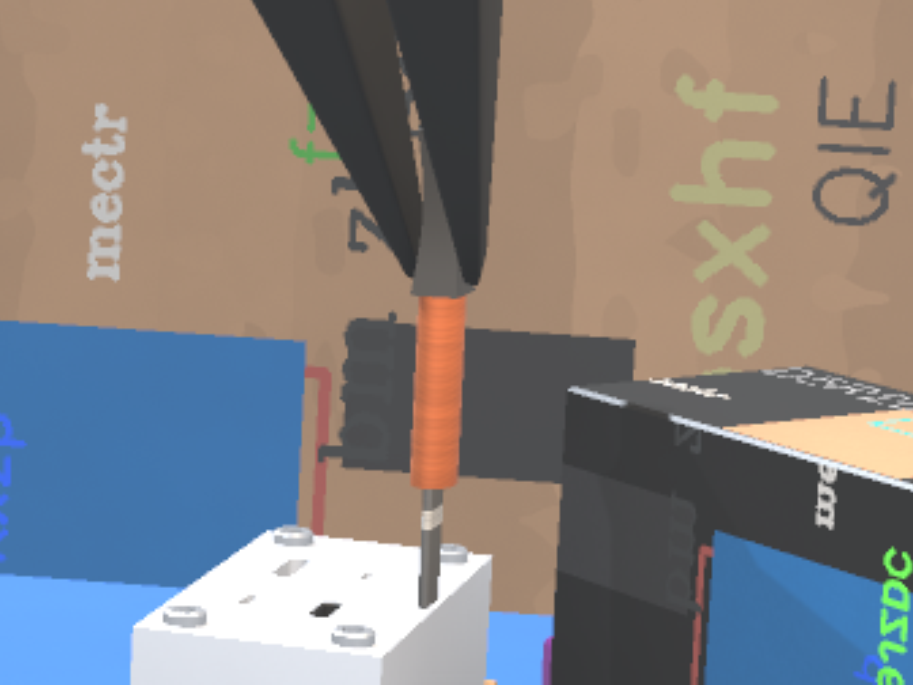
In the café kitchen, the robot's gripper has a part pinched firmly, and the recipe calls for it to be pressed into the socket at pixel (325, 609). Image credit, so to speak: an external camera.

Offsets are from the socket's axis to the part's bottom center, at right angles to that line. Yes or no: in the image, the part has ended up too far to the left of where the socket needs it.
No

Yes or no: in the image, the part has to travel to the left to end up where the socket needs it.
Yes

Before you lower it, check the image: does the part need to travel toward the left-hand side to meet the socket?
Yes

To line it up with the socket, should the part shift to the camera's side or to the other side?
the other side
